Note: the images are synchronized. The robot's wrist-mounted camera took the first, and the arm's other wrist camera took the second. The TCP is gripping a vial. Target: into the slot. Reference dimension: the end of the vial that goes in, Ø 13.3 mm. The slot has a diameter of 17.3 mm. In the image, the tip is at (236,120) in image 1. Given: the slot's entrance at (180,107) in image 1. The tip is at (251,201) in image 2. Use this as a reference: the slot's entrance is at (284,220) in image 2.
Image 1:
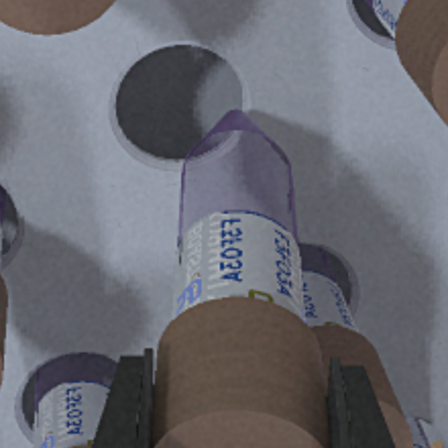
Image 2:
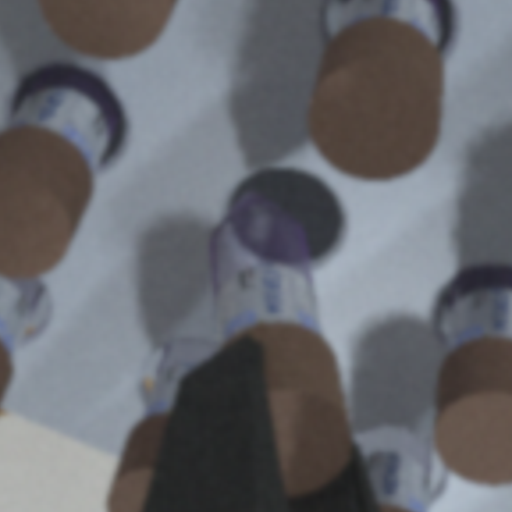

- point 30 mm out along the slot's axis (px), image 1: (210,227)
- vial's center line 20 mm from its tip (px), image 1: (237,219)
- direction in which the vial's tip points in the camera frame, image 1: [0.07, -0.46, 0.89]
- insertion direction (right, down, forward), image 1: [-0.08, -0.33, 0.94]
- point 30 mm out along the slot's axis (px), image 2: (257,334)
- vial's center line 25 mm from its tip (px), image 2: (264,300)
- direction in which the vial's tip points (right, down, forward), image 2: [-0.07, -0.57, 0.82]
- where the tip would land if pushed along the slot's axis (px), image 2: (256,187)
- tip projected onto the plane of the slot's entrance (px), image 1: (231,105)

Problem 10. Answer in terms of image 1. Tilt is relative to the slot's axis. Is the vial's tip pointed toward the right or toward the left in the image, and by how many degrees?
Toward the right, 10°

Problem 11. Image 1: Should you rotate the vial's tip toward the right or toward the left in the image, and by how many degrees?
Toward the left, 10°

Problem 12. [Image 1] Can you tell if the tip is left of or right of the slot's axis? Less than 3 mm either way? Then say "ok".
right

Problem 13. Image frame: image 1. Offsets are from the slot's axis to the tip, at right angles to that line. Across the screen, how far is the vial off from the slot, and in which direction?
6.5 mm to the right
